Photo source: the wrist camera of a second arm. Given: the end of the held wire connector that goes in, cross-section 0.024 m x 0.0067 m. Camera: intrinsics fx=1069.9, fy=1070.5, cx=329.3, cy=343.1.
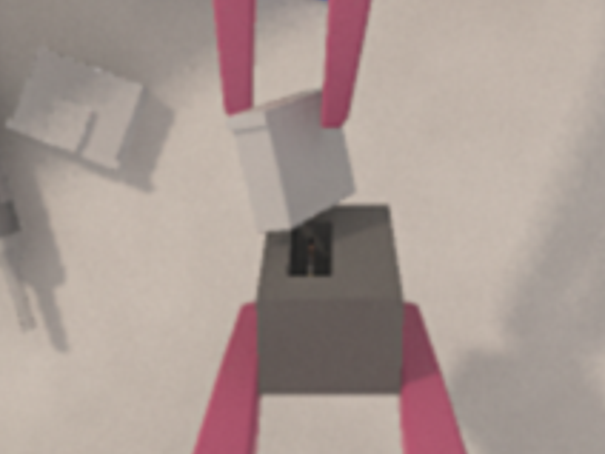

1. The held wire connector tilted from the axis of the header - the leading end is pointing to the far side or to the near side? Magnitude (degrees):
Near side, 9 degrees
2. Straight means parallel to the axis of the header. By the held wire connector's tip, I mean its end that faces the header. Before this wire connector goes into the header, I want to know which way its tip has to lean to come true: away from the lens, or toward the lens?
Away from the lens
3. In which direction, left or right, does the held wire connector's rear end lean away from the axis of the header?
Left
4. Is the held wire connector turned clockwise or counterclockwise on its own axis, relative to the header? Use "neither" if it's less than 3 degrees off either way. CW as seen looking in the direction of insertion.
Clockwise
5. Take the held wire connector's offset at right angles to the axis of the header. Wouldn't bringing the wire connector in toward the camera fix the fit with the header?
Yes
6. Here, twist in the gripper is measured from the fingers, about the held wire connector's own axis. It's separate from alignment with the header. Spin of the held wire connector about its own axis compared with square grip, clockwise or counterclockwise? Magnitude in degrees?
Clockwise, 28 degrees
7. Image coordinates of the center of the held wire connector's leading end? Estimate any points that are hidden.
[309, 212]
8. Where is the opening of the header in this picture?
[310, 247]
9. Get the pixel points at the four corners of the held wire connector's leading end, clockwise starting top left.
[255, 233], [324, 196], [358, 192], [291, 229]
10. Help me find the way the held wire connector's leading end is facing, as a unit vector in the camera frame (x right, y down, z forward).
[0.21, 0.93, 0.29]
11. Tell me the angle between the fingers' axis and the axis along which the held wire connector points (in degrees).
18 degrees
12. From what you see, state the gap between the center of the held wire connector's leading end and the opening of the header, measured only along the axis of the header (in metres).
0.0027 m
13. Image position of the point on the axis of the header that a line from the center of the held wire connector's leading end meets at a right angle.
[310, 231]
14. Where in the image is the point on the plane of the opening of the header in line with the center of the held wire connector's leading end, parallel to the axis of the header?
[309, 227]
